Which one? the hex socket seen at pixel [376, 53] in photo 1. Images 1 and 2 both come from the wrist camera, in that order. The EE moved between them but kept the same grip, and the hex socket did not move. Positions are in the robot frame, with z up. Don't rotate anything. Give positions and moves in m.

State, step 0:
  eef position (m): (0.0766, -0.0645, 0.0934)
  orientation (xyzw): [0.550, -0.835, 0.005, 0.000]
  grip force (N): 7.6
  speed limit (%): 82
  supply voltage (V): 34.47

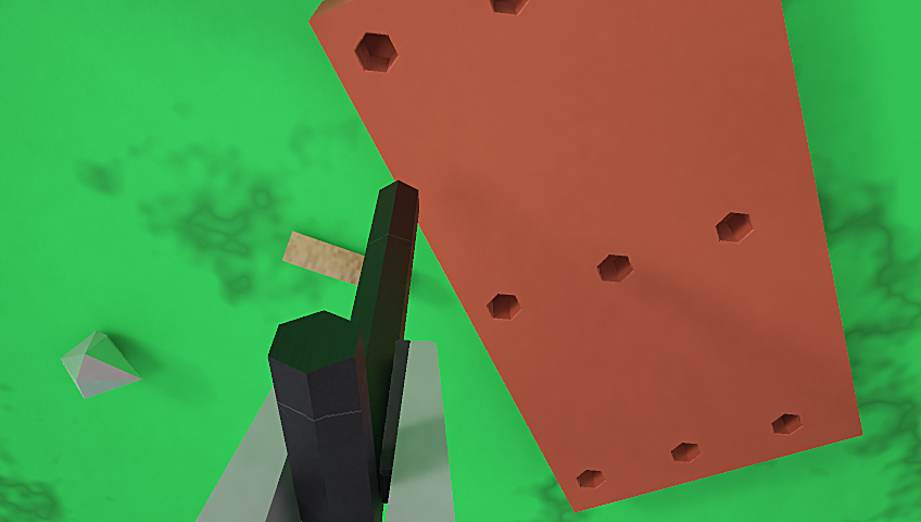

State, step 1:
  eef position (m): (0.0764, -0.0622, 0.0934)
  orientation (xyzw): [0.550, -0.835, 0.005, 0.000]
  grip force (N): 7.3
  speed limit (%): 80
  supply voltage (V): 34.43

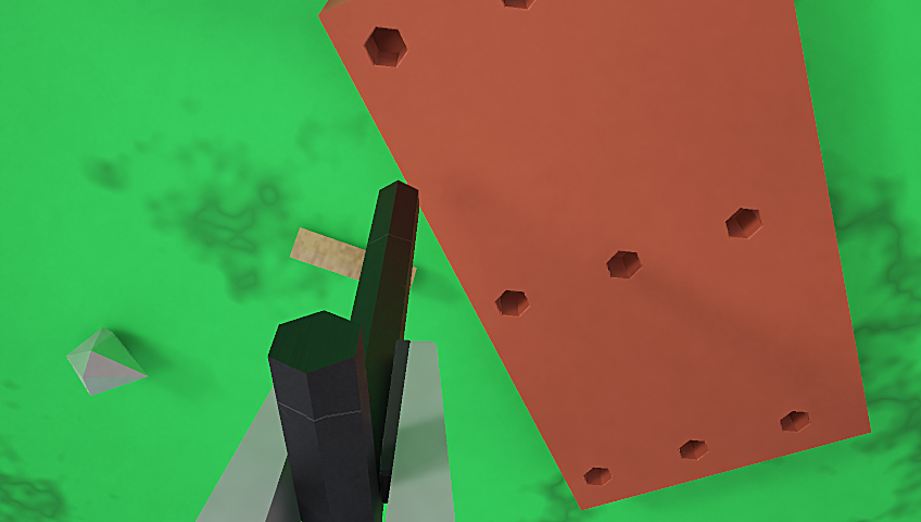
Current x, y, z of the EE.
(0.0764, -0.0622, 0.0934)
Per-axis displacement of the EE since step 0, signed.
(-0.0002, 0.0023, 0.0000)
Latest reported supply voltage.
34.43 V
